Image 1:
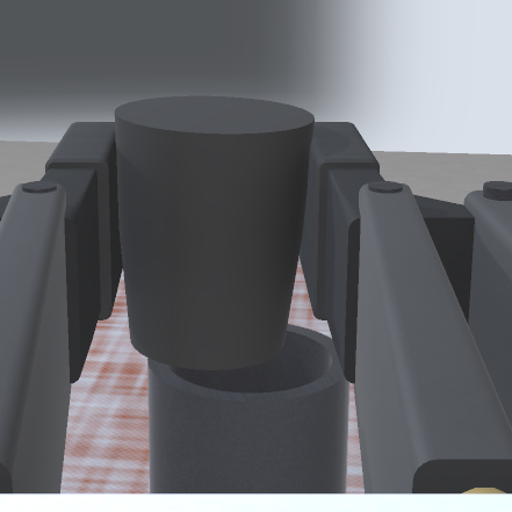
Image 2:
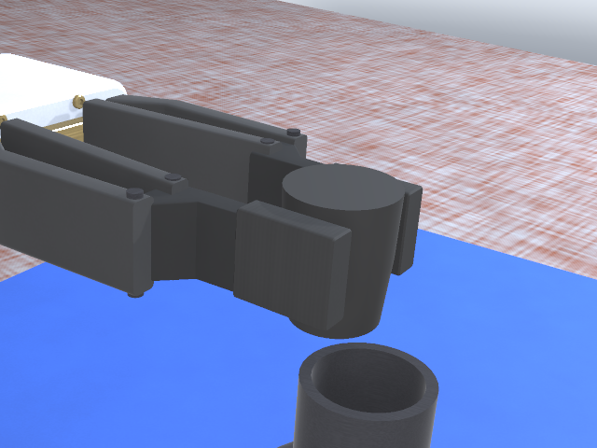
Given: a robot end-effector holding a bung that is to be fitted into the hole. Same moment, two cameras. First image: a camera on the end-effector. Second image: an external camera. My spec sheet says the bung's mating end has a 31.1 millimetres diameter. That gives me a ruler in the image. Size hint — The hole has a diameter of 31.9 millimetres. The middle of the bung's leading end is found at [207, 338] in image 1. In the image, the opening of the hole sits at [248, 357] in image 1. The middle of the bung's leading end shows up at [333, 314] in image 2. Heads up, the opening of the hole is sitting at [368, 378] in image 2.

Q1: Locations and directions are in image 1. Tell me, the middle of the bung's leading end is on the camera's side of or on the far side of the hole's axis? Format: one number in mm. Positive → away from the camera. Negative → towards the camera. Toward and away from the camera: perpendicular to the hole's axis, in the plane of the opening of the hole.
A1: -17.2
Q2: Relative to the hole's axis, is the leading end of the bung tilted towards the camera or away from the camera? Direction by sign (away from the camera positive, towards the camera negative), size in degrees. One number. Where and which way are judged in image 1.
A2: 0
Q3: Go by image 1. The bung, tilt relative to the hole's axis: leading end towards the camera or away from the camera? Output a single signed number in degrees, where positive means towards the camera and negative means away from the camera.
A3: 0
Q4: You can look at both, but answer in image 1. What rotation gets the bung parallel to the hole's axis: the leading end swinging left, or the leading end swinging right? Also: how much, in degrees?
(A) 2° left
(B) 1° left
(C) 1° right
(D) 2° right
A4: D
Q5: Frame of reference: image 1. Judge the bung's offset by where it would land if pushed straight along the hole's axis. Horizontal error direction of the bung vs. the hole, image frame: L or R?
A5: L
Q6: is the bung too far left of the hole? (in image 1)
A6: yes
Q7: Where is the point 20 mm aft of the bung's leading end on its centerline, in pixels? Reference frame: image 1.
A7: [210, 228]
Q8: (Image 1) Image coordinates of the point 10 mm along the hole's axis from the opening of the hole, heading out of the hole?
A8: [249, 308]
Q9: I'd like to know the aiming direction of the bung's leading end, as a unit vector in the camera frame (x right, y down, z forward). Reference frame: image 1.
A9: [-0.03, 0.97, 0.25]
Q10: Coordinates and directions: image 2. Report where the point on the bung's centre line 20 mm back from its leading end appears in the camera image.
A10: [338, 251]
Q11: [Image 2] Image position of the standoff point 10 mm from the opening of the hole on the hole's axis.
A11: [372, 347]
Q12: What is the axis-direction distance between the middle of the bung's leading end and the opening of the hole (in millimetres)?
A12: 10.9
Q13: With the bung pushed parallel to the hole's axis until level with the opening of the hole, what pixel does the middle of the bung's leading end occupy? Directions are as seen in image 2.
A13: [330, 346]
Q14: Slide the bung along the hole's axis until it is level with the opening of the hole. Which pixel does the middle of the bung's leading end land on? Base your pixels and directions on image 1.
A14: [207, 395]
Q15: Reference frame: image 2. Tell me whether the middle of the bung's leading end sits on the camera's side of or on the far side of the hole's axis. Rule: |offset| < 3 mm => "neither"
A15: far side
